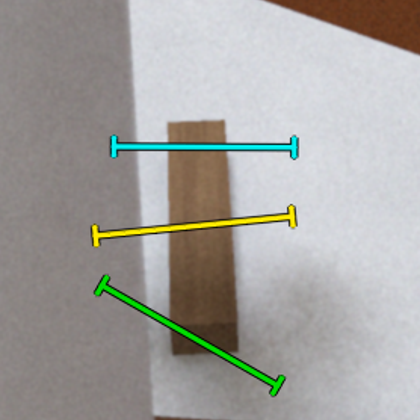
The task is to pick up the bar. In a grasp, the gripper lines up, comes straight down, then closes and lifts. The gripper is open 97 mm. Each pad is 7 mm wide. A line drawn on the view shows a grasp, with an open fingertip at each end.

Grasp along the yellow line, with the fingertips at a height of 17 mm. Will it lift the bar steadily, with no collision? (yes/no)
yes
